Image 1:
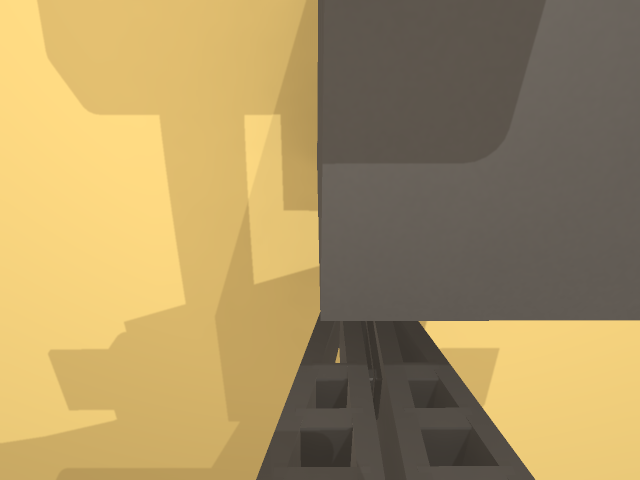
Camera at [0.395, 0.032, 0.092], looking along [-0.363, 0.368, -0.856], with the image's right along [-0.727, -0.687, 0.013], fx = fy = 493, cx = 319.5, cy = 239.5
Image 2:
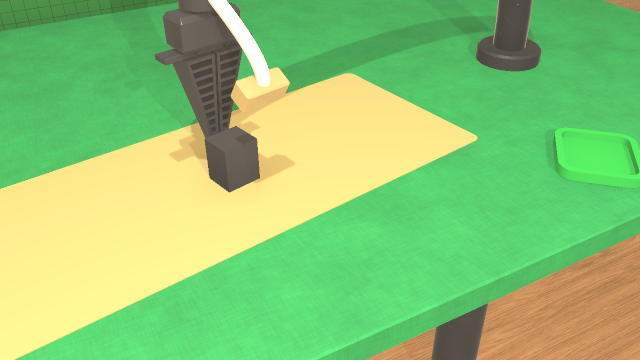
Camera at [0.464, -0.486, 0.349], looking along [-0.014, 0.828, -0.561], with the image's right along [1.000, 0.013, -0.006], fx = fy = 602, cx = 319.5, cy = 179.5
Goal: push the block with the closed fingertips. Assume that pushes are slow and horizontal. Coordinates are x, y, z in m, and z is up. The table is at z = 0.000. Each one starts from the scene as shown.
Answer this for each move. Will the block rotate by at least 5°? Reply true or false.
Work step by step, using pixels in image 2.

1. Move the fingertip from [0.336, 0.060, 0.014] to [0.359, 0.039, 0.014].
Center of mass: [232, 158]
Path: [208, 153] to [227, 163]
The line of the push goes through the center of mass.
That leaves almost no lever to turn it.
Answer: false

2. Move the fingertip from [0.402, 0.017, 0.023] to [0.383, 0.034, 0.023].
Center of mass: [232, 158]
Path: [266, 167] to [249, 158]
Looking along the push, its line passes 0.012 m right of the center of mass.
Pushing on the right turns it counterclockwise.
Answer: true

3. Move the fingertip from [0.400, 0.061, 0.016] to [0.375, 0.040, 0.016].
Center of mass: [232, 158]
Path: [269, 151] to [242, 161]
The line of the push goes through the center of mass.
That leaves almost no lever to turn it.
Answer: false

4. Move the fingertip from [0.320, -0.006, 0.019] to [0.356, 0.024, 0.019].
Center of mass: [232, 158]
Path: [180, 183] to [221, 166]
The line of the push goes through the center of mass.
That leaves almost no lever to turn it.
Answer: false

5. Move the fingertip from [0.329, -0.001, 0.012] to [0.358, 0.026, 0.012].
Center of mass: [232, 158]
Path: [190, 187] to [225, 171]
The line of the push goes through the center of mass.
That leaves almost no lever to turn it.
Answer: false

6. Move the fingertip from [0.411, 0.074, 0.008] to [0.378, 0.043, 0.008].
Center of mass: [232, 158]
Path: [279, 151] to [246, 166]
The line of the push goes through the center of mass.
That leaves almost no lever to turn it.
Answer: false

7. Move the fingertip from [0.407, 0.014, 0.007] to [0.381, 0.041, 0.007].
Center of mass: [232, 158]
Path: [271, 182] to [249, 167]
Looking along the push, its line passes 0.017 m right of the center of mass.
Pushing on the right turns it counterclockwise.
Answer: true

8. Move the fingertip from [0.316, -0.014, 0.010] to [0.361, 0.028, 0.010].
Center of mass: [232, 158]
Path: [175, 196] to [227, 172]
The line of the push goes through the center of mass.
That leaves almost no lever to turn it.
Answer: false
